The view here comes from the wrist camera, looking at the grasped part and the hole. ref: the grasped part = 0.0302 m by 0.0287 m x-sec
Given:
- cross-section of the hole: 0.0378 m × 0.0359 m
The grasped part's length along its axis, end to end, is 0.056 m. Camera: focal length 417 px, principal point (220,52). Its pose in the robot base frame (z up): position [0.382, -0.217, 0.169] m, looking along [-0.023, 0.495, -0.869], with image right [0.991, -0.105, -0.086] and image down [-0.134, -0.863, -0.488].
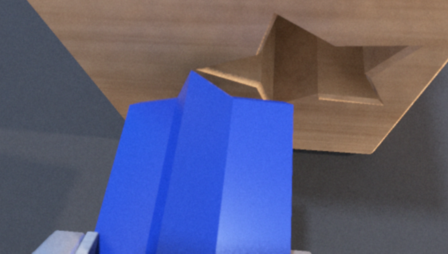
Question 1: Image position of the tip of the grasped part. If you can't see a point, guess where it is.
(214,113)
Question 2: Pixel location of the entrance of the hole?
(306,75)
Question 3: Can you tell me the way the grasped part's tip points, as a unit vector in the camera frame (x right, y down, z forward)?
[0.12, -0.81, 0.58]
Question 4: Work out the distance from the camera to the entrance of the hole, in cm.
8.2 cm
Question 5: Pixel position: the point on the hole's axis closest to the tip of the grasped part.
(306,118)
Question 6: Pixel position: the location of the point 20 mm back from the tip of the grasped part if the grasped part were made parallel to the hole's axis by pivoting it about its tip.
(201,227)
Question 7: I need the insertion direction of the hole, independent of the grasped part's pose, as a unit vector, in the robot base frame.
[0.20, 0.98, 0.00]
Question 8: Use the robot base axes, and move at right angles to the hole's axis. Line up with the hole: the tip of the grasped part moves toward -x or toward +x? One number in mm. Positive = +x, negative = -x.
17
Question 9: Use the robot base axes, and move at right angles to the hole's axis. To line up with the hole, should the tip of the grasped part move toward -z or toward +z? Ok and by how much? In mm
0 mm
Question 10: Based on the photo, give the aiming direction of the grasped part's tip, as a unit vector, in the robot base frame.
[0.21, 0.97, -0.12]
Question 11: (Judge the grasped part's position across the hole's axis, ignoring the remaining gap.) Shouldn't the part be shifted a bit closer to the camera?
Yes
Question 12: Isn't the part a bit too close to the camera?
No
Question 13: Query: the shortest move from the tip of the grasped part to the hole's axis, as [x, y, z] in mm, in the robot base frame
[16.7, -3.5, 0.4]
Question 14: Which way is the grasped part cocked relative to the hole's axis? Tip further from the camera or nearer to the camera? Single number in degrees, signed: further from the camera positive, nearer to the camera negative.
7
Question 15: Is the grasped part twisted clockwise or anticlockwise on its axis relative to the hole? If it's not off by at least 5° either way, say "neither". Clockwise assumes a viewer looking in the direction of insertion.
clockwise
